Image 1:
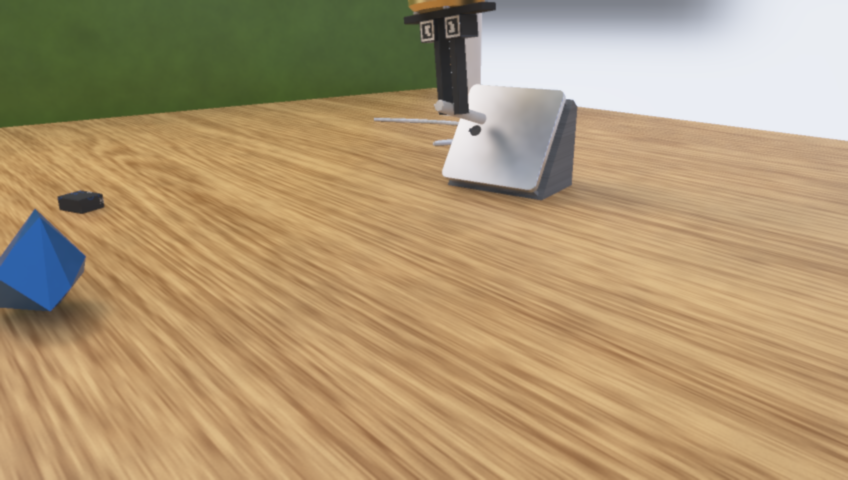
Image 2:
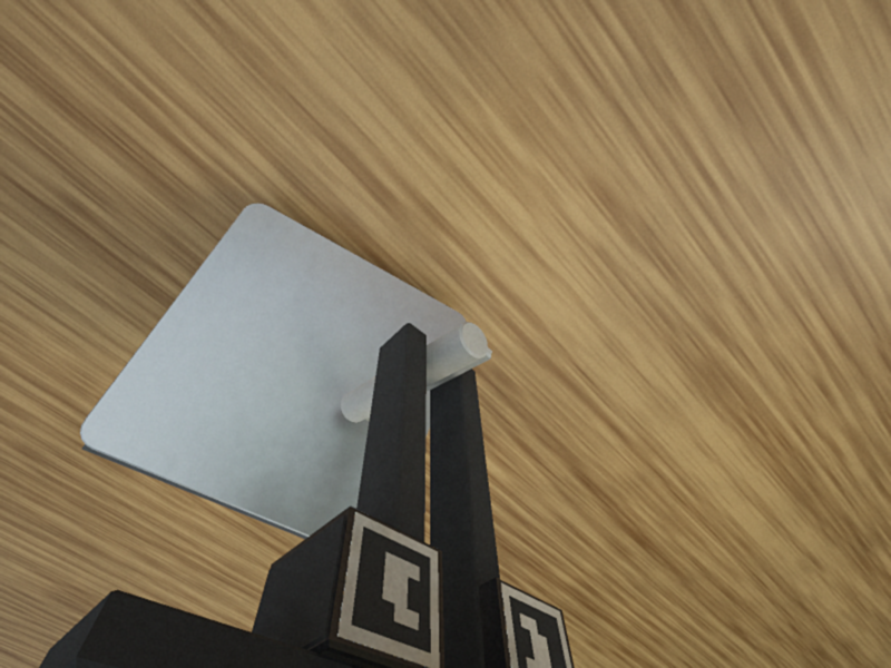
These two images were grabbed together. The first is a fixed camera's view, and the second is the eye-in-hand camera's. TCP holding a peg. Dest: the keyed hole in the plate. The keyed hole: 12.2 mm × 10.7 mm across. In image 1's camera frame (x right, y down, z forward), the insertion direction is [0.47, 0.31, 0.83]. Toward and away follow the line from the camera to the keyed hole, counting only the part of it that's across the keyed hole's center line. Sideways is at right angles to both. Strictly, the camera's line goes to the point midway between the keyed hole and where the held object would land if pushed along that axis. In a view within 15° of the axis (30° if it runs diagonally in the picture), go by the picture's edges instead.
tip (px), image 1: [482, 119]
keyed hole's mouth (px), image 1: [475, 130]
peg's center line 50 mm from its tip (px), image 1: [440, 106]
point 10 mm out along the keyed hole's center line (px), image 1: [470, 125]
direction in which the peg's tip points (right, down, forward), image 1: [0.73, 0.08, 0.68]
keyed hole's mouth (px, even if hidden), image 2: [379, 404]
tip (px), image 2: [353, 407]
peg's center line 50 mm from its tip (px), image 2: [467, 343]
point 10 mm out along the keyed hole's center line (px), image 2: [388, 397]
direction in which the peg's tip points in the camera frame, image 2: [-0.67, 0.41, 0.62]
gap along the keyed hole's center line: 8.7 mm
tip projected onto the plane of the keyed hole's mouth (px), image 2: [347, 412]
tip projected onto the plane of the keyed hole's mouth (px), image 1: [486, 123]

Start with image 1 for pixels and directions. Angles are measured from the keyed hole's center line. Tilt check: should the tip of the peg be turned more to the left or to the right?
left

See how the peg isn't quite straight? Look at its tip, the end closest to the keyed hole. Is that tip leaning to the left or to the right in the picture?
Right
